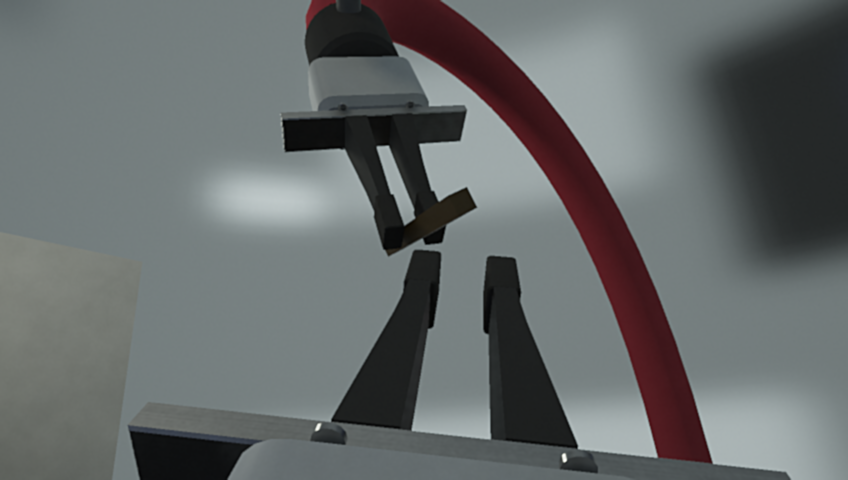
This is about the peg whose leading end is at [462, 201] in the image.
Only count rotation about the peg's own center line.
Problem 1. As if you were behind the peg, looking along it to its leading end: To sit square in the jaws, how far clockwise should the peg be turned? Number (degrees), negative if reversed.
-19

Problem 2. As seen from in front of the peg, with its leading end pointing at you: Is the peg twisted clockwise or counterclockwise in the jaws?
counterclockwise

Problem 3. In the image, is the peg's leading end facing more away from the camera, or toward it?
toward
